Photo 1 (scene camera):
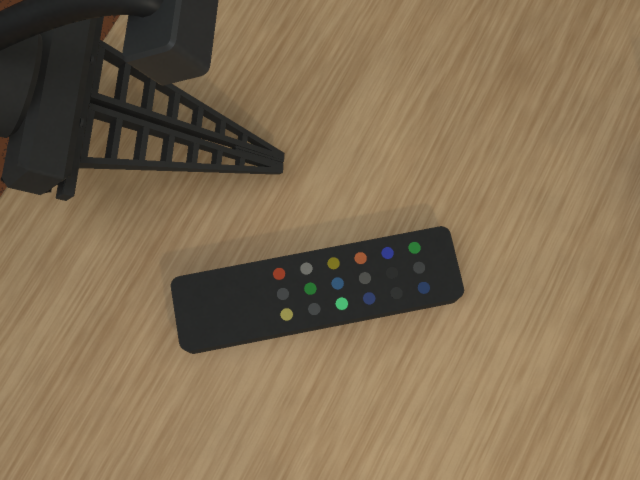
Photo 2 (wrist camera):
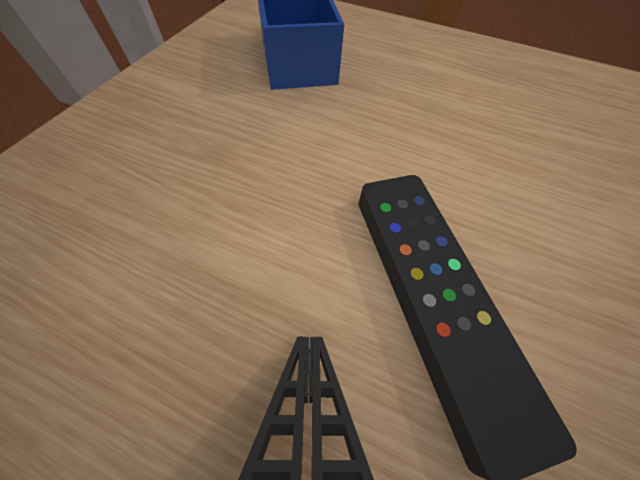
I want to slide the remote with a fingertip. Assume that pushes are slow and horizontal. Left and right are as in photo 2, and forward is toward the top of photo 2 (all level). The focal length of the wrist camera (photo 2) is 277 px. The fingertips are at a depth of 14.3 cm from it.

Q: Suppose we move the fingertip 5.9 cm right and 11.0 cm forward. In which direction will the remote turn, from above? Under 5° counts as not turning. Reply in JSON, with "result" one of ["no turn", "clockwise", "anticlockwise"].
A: {"result": "clockwise"}

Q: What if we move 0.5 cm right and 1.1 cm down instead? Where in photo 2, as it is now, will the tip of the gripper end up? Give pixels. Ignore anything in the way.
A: [319, 343]

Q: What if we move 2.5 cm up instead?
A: [309, 329]
